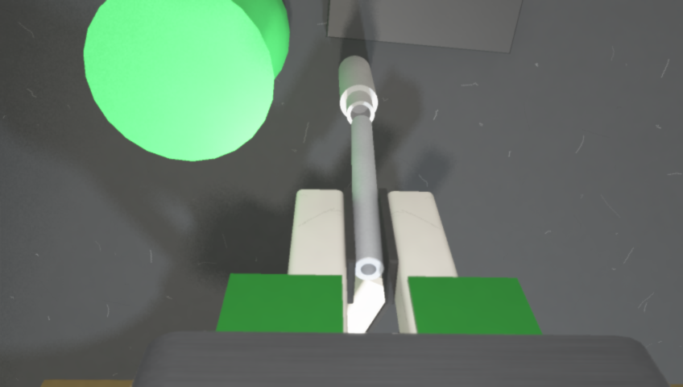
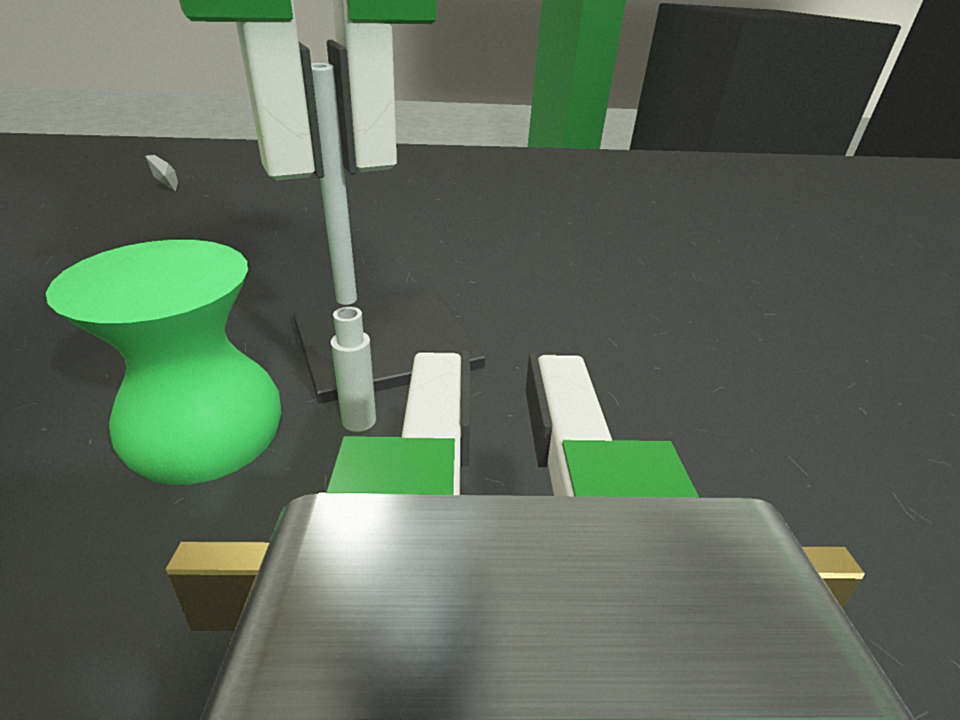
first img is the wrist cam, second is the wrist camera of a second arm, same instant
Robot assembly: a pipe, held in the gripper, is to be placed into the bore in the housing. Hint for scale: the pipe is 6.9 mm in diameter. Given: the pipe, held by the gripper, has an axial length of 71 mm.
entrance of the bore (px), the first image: [360, 114]
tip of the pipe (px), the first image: [361, 124]
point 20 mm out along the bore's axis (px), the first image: [363, 137]
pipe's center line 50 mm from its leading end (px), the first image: [365, 213]
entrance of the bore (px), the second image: [347, 313]
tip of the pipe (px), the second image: [346, 298]
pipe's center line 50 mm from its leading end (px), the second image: [329, 151]
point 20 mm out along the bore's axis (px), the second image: [341, 261]
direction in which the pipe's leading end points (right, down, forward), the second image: [-0.07, 0.75, 0.66]
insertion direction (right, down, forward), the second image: [-0.05, 0.81, 0.59]
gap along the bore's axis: 6.6 mm
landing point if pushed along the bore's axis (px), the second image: [348, 315]
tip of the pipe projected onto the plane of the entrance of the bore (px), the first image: [360, 117]
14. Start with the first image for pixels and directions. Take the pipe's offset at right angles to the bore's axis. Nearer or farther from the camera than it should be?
farther
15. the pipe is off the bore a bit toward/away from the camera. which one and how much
away, 1.0 mm
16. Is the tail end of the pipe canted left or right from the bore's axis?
left
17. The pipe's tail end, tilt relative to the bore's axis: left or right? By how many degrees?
left, 2°
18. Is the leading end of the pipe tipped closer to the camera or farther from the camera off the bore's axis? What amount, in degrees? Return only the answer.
closer, 5°
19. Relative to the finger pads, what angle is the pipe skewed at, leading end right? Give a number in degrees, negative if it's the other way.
1
